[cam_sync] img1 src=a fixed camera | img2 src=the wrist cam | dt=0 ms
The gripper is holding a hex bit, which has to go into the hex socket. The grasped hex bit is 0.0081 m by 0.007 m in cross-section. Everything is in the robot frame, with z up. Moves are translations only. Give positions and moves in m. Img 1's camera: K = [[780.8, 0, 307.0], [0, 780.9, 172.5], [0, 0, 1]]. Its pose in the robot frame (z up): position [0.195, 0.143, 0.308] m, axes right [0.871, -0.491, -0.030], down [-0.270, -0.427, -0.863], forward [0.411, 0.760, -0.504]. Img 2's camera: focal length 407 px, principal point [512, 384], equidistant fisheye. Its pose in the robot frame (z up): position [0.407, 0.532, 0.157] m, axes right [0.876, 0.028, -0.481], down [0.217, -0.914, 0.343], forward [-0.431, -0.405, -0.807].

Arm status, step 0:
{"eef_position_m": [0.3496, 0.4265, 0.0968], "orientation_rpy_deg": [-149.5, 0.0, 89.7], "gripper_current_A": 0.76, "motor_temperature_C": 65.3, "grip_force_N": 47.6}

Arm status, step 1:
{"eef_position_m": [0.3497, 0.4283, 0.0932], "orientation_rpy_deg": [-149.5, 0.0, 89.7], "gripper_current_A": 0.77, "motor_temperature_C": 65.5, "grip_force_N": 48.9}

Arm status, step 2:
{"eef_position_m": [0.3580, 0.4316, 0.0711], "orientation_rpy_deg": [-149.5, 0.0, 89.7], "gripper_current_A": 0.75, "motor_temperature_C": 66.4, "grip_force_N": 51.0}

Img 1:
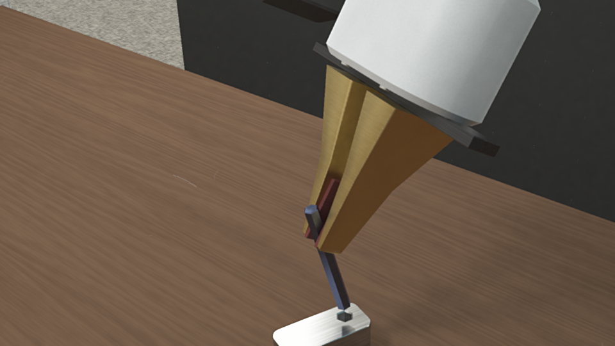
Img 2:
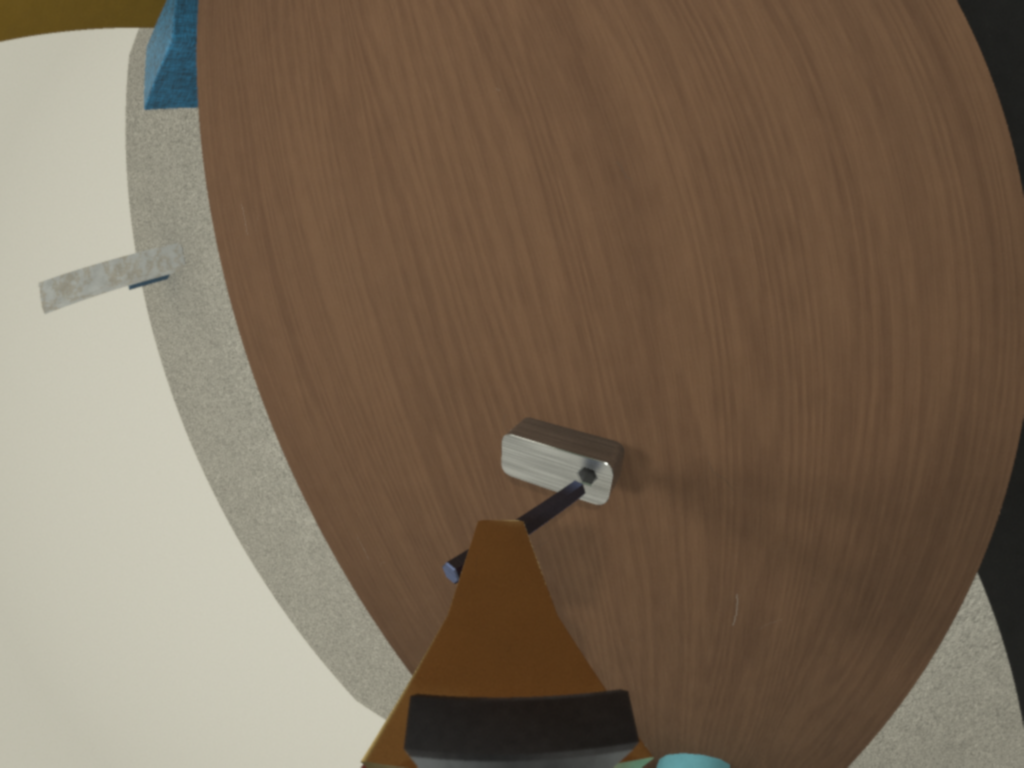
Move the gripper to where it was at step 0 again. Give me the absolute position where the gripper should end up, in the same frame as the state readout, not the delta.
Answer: [0.3496, 0.4265, 0.0968]
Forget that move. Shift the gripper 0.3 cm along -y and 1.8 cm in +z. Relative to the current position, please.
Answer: [0.0000, -0.0030, 0.0180]
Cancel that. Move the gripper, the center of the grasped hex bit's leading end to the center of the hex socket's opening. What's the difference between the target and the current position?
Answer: [0.0008, 0.0010, -0.0084]
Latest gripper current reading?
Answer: 0.75 A
